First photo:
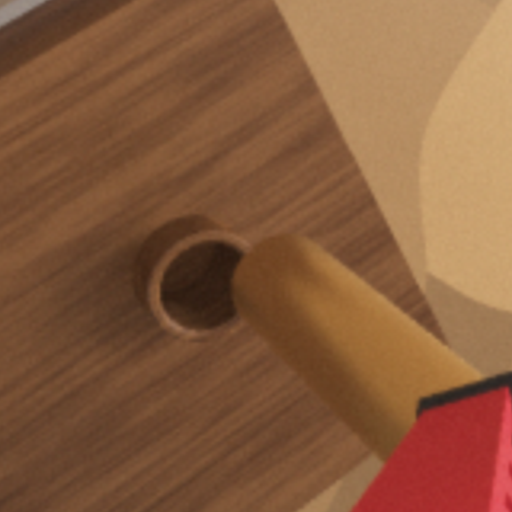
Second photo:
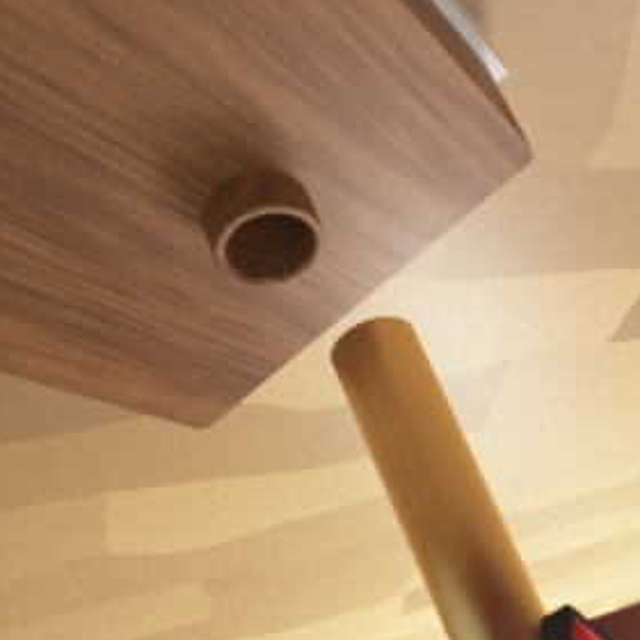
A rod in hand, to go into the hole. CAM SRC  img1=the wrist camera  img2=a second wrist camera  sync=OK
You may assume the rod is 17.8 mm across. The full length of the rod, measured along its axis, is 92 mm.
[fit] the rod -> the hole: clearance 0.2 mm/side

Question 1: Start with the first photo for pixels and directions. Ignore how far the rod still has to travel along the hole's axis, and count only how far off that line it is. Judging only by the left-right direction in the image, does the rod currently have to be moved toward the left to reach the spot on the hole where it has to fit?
Yes

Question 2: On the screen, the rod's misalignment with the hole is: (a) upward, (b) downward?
(a) upward
